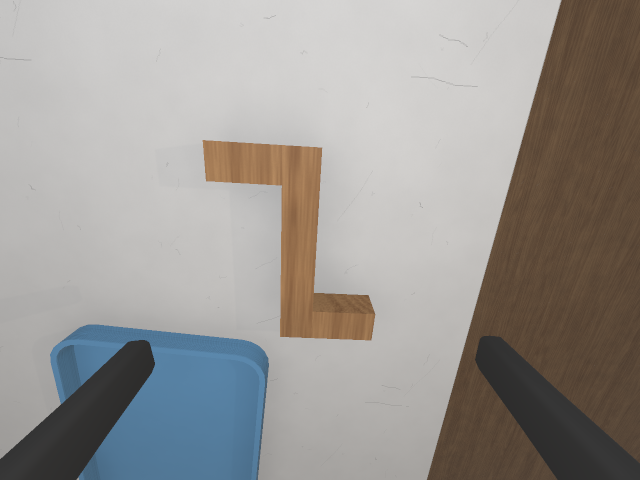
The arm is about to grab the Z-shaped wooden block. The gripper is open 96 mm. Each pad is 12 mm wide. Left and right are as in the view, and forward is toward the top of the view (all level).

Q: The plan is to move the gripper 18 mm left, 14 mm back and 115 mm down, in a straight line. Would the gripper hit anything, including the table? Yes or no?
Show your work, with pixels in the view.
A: Path of the gripper's tip: [316, 351] to [291, 251]
Height above the table: 139 mm to 24 mm
Nothing is in the way.
Answer: No

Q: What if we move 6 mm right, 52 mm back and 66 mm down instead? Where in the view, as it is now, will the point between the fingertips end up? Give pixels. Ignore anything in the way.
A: [327, 340]

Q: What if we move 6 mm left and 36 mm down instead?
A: [301, 289]

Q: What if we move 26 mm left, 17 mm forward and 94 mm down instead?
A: [273, 216]

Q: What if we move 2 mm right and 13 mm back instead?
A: [323, 384]

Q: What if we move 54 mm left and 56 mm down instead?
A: [207, 270]

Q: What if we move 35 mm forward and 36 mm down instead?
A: [315, 209]

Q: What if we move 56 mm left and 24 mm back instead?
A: [143, 414]

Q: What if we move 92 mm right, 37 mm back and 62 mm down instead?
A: [479, 322]
